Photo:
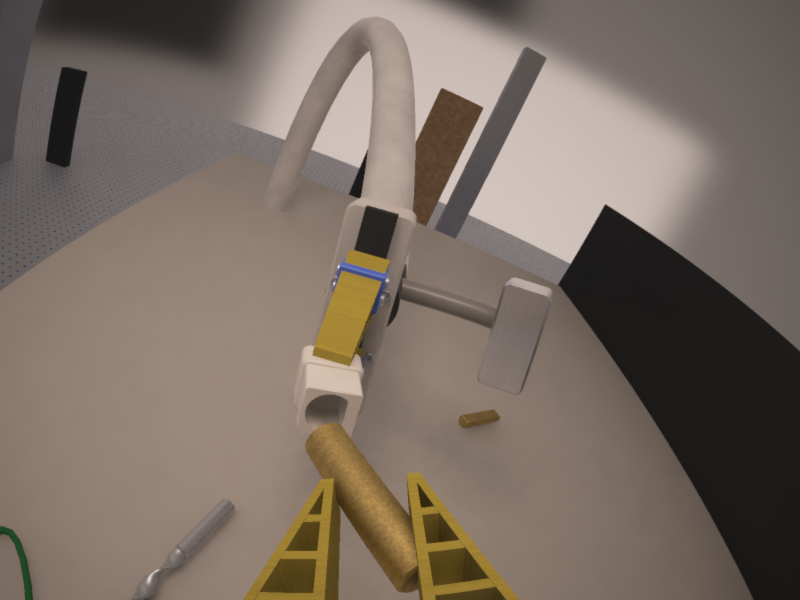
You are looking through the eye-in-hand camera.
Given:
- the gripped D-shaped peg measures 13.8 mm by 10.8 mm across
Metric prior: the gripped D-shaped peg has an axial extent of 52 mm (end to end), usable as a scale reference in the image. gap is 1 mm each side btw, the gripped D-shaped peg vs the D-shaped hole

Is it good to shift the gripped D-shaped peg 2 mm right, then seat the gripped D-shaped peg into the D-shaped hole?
No. Tilt the gripped D-shaped peg's tail end 22.4° left and 6.0° towards the camera, pivoting on its tip. Roll it 7.9° clockwise, as seen from its tail end. Then make that move, and guide it straight in.
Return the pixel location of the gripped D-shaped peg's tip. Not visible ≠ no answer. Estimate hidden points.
[325, 439]
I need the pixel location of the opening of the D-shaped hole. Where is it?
[329, 414]
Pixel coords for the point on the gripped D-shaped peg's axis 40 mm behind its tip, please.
[396, 540]
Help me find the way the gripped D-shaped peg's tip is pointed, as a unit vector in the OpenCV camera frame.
[-0.53, -0.43, 0.73]
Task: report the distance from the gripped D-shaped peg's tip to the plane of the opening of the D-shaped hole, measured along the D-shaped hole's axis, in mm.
12 mm
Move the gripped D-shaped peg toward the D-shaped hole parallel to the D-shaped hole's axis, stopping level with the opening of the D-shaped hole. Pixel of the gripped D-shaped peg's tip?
[324, 416]
